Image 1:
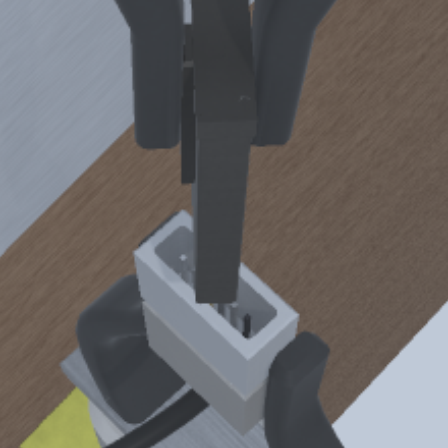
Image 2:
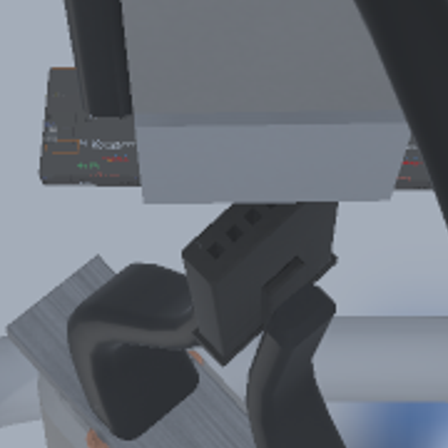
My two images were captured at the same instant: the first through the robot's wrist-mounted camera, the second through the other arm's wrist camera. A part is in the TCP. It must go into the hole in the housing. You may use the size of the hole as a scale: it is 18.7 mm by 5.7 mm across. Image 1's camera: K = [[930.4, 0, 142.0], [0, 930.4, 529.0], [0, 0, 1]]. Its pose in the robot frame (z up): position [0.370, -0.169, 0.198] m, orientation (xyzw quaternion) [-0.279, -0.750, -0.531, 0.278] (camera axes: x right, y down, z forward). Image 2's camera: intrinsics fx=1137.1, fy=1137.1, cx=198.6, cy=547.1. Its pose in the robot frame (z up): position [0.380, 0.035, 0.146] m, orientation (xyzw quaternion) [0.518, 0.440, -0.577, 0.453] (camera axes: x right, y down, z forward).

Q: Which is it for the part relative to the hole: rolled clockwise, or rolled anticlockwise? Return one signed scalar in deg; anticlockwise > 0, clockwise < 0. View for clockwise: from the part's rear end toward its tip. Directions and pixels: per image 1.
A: -42

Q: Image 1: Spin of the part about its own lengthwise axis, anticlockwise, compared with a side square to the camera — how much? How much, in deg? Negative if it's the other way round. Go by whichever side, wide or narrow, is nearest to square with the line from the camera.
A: +4

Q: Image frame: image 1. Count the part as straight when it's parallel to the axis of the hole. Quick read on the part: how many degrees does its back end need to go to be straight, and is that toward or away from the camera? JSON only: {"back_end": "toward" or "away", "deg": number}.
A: {"back_end": "toward", "deg": 7}

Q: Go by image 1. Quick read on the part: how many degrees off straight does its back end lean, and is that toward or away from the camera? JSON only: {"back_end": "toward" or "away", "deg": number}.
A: {"back_end": "away", "deg": 7}

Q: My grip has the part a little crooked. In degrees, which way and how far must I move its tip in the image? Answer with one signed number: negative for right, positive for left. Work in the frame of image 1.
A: -2°

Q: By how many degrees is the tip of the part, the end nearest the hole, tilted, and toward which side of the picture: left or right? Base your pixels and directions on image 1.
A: 2° to the left
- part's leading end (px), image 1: (213, 243)
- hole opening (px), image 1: (214, 281)
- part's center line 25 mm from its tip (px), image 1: (220, 80)
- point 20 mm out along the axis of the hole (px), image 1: (214, 192)
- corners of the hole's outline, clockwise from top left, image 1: (151, 250), (182, 223), (280, 313), (248, 341)
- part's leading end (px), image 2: (262, 208)
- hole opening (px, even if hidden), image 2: (265, 158)
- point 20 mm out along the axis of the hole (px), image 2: (255, 256)
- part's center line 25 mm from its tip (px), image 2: (264, 288)
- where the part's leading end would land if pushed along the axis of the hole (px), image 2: (267, 158)
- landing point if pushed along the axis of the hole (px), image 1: (213, 280)

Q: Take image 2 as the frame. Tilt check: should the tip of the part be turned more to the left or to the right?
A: right
